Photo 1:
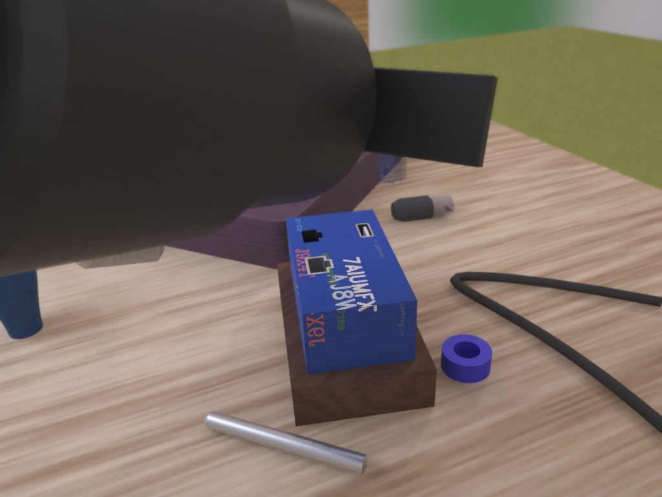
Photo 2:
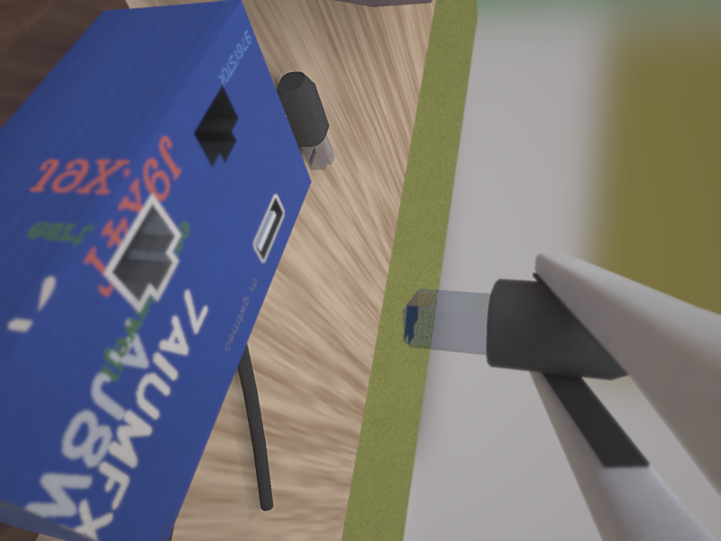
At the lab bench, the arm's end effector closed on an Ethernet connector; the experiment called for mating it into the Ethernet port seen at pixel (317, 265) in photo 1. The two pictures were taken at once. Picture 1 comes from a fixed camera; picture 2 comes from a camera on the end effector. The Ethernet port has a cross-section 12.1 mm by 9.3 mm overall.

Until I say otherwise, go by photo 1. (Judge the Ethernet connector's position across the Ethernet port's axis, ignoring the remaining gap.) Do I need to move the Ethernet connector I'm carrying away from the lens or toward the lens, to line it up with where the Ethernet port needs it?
I need to move it toward the lens.

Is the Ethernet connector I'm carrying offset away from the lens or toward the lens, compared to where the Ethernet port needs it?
It's offset away from the lens.

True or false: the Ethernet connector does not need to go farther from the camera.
True

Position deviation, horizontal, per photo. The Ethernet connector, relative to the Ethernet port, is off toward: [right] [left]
Right

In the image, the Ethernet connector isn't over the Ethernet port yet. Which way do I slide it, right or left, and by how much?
Left, 33.3 mm

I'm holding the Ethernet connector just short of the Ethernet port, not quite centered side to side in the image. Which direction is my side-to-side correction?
Leftward.

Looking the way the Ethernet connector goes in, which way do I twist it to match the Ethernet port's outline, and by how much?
Counterclockwise, 37°

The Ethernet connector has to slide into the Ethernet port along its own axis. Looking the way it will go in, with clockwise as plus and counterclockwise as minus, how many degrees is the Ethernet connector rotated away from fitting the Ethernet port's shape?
+37°
